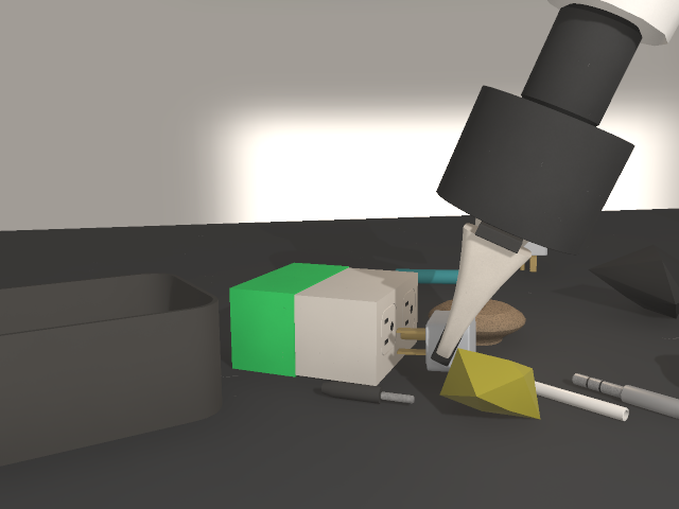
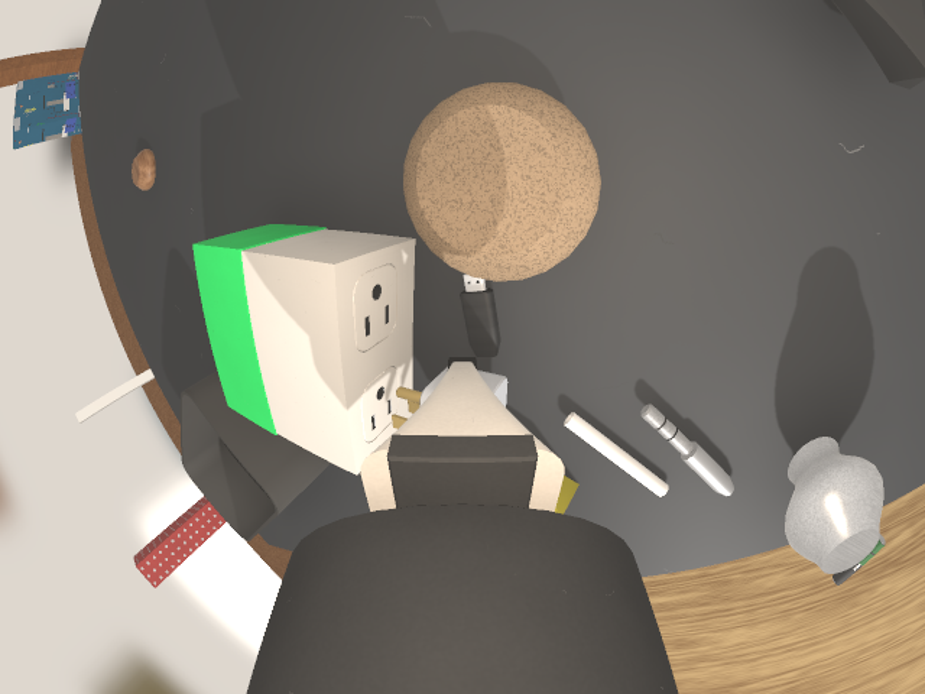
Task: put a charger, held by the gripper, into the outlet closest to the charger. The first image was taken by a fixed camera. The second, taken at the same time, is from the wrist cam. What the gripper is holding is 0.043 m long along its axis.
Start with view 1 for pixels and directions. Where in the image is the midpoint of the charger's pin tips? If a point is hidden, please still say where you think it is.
[399, 338]
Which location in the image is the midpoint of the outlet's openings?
[389, 329]
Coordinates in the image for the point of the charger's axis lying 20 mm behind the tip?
[432, 339]
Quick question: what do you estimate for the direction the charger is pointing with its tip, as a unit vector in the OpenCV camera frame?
[-0.96, 0.00, 0.29]
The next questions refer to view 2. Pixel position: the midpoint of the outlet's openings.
[381, 404]
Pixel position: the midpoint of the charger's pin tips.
[399, 403]
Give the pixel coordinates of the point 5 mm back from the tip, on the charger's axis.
[409, 406]
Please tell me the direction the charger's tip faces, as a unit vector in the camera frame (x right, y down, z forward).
[-0.91, -0.18, 0.38]
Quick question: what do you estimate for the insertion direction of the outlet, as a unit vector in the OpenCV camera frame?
[-0.92, -0.24, 0.31]
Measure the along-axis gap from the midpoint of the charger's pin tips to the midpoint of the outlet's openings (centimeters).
0.6
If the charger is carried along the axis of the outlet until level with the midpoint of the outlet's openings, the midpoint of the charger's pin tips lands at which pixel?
[387, 398]
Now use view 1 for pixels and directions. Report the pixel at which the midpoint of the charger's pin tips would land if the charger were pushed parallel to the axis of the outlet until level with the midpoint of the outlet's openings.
[389, 337]
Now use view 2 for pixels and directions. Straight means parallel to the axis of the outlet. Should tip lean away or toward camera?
toward
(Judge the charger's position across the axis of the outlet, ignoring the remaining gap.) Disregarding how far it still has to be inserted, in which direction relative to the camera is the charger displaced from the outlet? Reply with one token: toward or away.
away
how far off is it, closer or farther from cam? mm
farther, 4 mm
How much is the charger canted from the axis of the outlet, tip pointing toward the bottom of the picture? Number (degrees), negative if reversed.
+2
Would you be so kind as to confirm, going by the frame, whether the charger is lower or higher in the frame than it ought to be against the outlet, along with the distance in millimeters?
Higher, 3 mm
